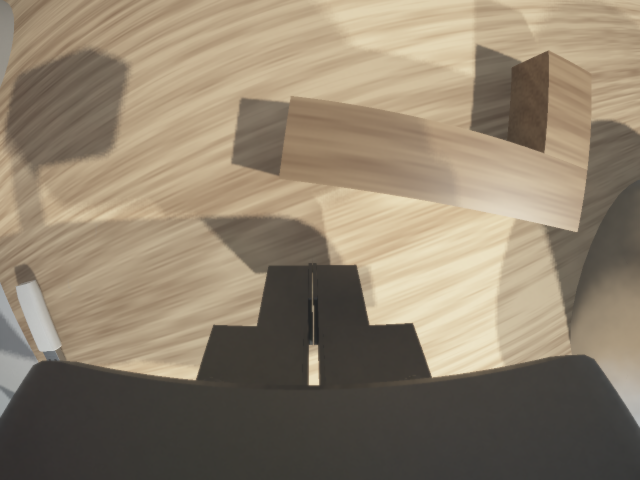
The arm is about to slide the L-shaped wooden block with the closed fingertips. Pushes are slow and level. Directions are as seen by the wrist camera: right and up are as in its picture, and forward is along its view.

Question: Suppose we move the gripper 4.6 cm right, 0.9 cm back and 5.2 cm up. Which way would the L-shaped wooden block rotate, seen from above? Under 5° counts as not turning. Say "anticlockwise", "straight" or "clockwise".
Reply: clockwise
